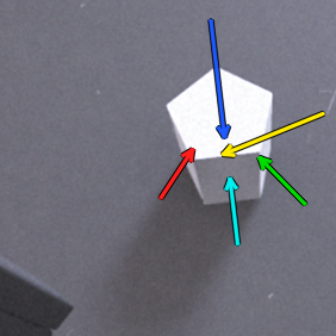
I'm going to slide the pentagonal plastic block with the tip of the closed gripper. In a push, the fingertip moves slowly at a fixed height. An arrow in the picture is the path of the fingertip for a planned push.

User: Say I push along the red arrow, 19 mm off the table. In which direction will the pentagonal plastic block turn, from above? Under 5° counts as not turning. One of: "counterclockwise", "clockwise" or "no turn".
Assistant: clockwise
